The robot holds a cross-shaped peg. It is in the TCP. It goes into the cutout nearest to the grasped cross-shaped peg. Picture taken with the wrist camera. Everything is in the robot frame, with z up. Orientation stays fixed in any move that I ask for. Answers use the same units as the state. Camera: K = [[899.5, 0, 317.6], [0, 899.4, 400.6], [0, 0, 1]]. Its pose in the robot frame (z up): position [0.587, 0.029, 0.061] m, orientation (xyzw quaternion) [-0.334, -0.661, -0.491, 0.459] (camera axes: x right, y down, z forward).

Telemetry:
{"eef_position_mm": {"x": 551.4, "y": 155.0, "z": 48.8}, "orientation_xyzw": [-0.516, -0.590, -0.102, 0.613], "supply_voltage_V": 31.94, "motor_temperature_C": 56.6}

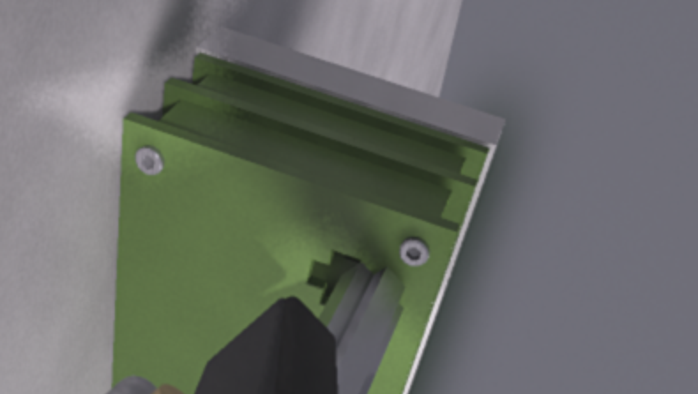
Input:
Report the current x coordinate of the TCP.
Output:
551.4
